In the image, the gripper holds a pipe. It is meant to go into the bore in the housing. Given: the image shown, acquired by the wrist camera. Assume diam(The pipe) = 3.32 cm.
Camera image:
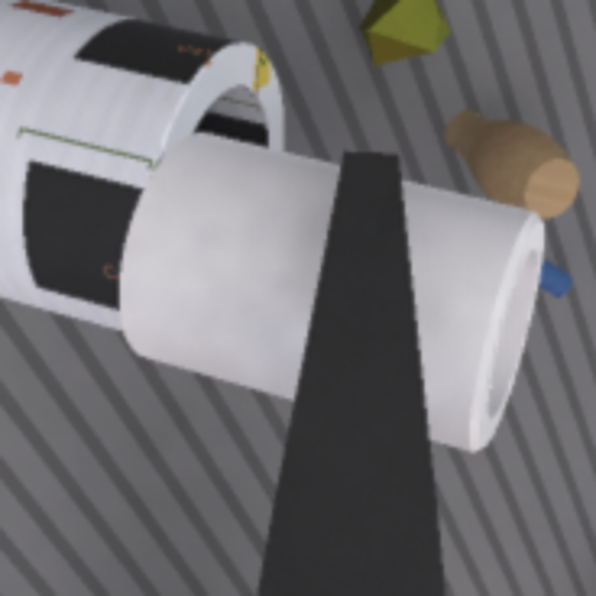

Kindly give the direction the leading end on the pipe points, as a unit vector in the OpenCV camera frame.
[-0.94, -0.24, 0.22]

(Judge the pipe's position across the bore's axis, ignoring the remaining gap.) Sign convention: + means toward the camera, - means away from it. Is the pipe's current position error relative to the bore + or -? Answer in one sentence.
The error is +.

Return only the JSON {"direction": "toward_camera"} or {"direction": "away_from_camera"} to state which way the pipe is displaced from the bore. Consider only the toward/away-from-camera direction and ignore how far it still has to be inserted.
{"direction": "toward_camera"}

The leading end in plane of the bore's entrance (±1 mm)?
Yes

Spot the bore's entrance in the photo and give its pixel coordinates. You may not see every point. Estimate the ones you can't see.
(221, 197)

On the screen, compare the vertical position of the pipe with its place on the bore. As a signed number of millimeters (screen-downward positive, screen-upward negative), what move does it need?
-9 mm

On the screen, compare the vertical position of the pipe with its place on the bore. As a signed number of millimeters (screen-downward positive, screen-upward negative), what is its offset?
+9 mm

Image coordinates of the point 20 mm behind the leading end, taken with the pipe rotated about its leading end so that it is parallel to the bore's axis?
(308, 279)

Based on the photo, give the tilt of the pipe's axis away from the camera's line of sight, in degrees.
65.6

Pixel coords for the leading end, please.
(180, 246)

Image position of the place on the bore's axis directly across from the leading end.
(222, 197)

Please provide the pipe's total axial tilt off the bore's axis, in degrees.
0.0
